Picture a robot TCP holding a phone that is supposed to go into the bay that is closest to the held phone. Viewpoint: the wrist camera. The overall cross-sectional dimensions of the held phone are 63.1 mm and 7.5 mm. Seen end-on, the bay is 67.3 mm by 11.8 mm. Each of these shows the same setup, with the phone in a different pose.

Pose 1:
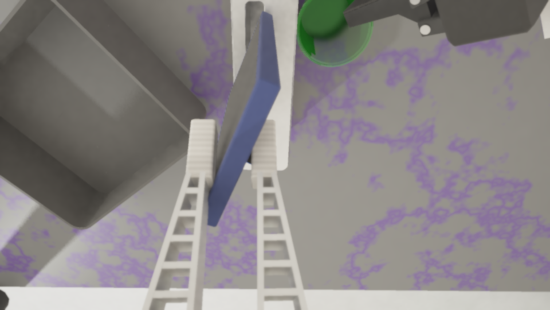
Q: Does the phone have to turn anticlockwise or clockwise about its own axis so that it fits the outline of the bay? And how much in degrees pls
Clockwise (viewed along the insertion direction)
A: 22° anticlockwise
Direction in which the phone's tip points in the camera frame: [-0.02, -0.50, 0.86]
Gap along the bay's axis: 0.8 mm

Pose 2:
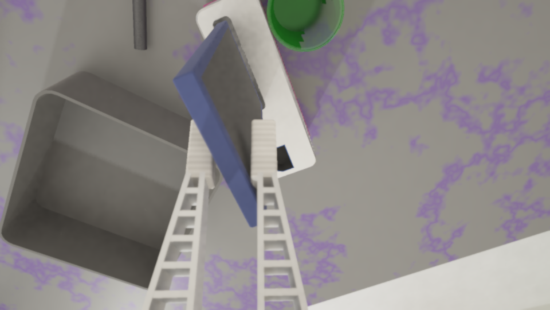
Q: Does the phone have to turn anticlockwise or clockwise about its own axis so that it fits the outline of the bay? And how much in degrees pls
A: 0°
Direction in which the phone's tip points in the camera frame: [-0.04, -0.45, 0.89]
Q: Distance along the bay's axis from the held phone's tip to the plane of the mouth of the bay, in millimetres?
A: Hard to tell from nearly end-on: probably 0 to 9 mm. A side view would help.

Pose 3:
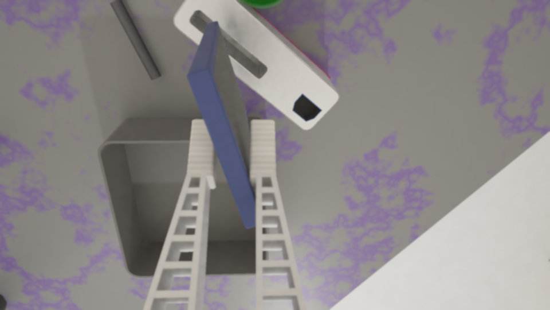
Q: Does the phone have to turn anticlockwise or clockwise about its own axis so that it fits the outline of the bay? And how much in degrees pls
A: 35° anticlockwise
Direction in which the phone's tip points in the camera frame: [-0.12, -0.44, 0.89]
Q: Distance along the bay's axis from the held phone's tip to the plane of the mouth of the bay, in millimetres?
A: Hard to tell from nearly end-on: probably 10 to 38 mm. A side view would help.

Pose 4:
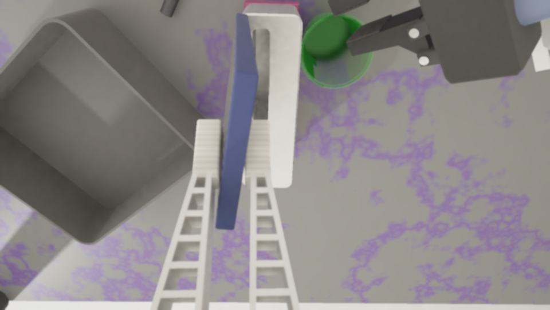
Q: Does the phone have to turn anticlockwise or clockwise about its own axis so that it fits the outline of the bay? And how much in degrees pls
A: 9° anticlockwise
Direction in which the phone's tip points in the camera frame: [-0.09, -0.48, 0.87]
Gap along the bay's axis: 3.5 mm

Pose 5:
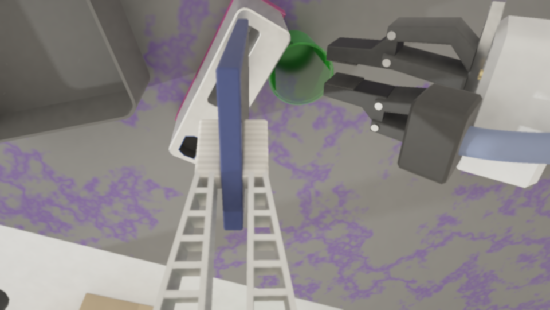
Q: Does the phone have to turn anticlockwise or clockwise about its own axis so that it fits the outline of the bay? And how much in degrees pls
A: 29° clockwise
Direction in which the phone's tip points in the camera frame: [-0.04, -0.45, 0.89]
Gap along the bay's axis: 17.2 mm

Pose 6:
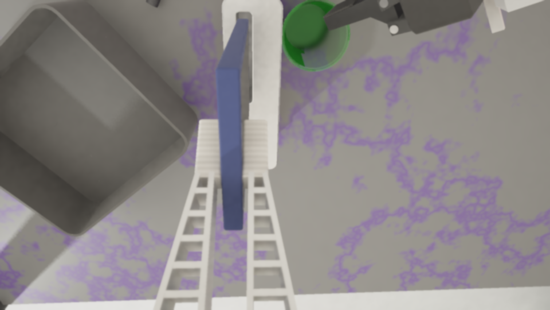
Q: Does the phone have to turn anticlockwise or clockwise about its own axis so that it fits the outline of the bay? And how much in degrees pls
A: 0°
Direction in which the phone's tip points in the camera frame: [-0.04, -0.45, 0.89]
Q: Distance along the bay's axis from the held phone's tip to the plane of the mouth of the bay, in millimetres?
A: Hard to tell from nearly end-on: probably 3 to 31 mm. A side view would help.
